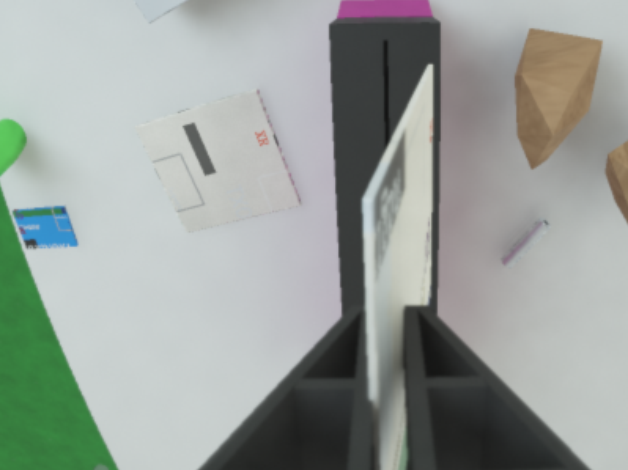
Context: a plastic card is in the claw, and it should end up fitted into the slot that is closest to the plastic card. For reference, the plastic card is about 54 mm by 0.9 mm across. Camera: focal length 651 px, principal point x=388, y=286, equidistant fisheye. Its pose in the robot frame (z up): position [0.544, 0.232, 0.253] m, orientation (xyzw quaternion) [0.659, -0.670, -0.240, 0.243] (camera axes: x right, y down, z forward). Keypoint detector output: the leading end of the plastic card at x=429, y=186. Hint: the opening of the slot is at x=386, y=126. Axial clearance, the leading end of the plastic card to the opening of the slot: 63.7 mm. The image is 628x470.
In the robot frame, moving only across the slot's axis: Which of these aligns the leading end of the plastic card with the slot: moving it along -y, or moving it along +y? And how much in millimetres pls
9 mm +y
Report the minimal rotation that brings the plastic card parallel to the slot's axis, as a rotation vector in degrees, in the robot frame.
[7, 0, -2]
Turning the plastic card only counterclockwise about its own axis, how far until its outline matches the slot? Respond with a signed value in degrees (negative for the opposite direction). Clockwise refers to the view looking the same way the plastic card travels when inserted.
0.1
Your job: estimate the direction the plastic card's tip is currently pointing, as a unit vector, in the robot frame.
[-0.22, -0.13, -0.97]
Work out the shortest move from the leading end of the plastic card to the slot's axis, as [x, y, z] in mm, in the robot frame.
[-0.7, 9.2, 0.2]
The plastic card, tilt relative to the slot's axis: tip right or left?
right
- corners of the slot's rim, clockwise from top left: x=383, y=42, x=388, y=42, x=390, y=205, x=385, y=205
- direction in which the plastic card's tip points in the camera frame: [0.12, -0.45, 0.88]
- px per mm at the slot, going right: 3.2
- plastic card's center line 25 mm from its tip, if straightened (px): x=438, y=228
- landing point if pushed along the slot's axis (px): x=416, y=124
